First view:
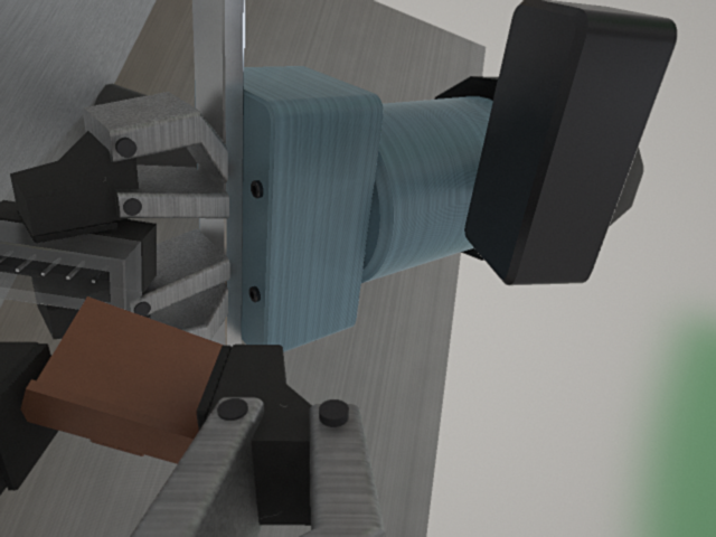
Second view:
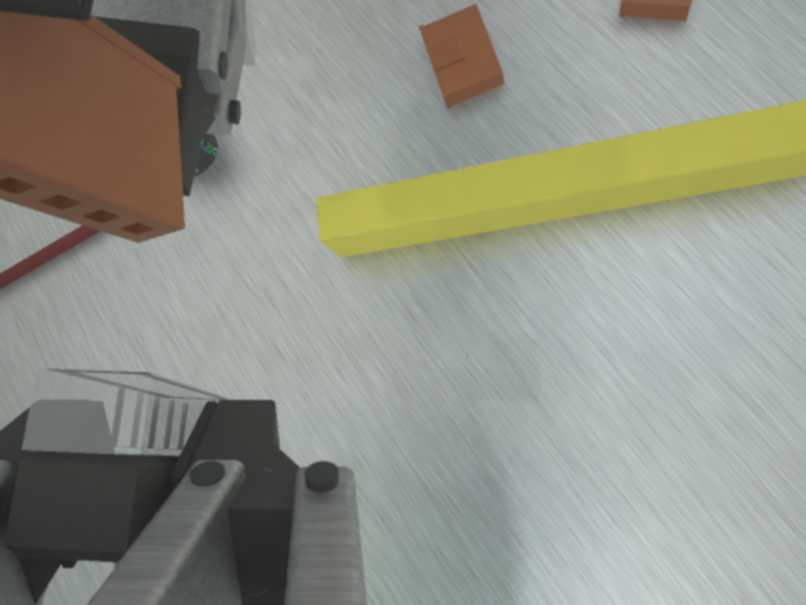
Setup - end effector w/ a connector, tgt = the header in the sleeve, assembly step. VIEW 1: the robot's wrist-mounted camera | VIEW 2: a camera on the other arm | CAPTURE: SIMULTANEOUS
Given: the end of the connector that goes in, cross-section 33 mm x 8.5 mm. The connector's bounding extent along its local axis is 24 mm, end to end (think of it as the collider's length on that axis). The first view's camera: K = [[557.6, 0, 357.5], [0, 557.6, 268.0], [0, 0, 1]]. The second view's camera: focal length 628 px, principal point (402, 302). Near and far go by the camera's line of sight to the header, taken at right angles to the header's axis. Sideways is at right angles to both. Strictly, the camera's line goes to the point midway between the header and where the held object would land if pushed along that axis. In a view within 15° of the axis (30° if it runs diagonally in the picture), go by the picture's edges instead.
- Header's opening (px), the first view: (39, 277)
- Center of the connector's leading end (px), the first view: (162, 337)
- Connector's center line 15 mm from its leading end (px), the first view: (140, 392)
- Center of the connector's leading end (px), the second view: (60, 202)
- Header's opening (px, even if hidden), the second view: (158, 387)
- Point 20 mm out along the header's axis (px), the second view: (174, 271)
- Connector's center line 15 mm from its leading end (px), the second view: (58, 88)
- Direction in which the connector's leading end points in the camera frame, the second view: [0.14, 0.97, -0.22]
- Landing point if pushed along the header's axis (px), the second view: (32, 350)
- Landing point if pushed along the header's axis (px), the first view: (186, 295)
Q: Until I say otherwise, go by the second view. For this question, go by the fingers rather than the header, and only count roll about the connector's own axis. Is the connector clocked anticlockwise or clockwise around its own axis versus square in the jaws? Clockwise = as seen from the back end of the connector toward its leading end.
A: Clockwise
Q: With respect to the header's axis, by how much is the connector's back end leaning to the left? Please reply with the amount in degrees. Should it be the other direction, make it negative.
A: 10
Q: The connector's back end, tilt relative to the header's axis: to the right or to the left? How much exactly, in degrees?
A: 10° left
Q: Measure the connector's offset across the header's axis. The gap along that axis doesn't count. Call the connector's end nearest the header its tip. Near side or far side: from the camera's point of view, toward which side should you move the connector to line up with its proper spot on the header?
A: Far side
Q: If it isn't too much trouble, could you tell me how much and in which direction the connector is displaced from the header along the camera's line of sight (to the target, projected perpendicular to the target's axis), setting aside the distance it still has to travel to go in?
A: 31.1 mm toward the camera
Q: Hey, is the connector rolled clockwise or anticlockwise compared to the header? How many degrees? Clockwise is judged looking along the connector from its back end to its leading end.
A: 19° clockwise
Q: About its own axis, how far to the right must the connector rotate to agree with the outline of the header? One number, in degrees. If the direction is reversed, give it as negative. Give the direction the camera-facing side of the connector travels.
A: 19
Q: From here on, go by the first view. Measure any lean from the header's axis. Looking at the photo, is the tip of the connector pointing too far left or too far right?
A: It's pointing too far left.
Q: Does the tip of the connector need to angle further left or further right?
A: Further right
